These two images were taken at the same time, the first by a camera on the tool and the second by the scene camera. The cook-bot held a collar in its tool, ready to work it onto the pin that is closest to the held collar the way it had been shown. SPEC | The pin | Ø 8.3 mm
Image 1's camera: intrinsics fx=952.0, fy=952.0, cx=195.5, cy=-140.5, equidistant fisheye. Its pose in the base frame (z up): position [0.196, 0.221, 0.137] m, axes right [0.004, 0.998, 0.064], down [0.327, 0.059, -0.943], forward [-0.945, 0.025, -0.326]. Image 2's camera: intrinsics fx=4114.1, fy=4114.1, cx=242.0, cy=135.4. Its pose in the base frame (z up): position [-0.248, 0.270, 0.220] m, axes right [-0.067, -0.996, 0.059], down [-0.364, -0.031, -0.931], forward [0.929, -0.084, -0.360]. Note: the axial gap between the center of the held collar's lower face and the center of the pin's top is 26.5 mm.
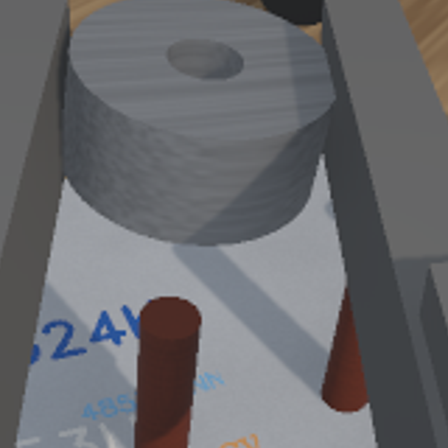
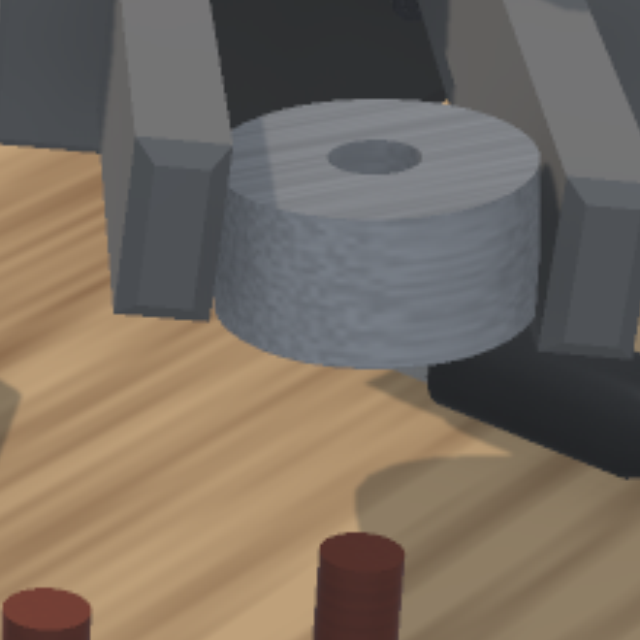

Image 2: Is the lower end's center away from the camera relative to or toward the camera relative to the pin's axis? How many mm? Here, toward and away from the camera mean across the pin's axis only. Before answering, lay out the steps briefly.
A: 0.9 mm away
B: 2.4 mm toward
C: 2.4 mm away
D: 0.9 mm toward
Image 2: lower end at [375, 303], pin at [362, 551]
Image 1: lower end at [187, 161], pin at [170, 317]
Let g be the gap along the axis, d the offset away from image 2's camera, and s the offset to the right in image 2
s ≈ -0.6 mm
In image 2 it looks 23.2 mm out along the axis: 0.89 g + 0.45 d = 23.2
In image 1 it looks 18.9 mm out along the axis: 0.69 g - 0.72 d + 0.07 s = 18.9
Solving: g = 26.5 mm, d = -0.9 mm
Answer: D
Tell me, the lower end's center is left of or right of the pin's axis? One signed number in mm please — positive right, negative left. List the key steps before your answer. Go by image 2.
Lower end at [375, 303], pin at [362, 551]
Gap along the axis ≈ 26.5 mm
Pushed straight on, it lands at [356, 556]
Its miss has a component of 5.8 px left
Scale that way ≈ 10.4 px/mm
Offset = 5.8 / 10.4 = 0.6 mm
Answer: -0.6
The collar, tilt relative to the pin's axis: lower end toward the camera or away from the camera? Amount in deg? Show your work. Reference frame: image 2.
If it were straight, the collar would be seen about 67° from end-on
It's seen about 66° from end-on
Its top leans 67 - 66 = 1° toward the camera, so its lower end points away from the camera
Answer: 1° away
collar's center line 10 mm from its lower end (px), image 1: [199, 93]
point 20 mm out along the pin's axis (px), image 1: [178, 207]
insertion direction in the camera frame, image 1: [-0.06, 0.94, 0.33]
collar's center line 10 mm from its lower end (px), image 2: [375, 204]
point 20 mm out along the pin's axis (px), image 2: [377, 362]
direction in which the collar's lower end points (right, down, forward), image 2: [0.02, 0.93, 0.36]
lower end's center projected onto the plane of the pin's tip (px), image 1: [175, 312]
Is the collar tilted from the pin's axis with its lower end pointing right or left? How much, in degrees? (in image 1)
4° left
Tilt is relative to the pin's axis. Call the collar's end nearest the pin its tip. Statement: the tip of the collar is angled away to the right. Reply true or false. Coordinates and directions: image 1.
false
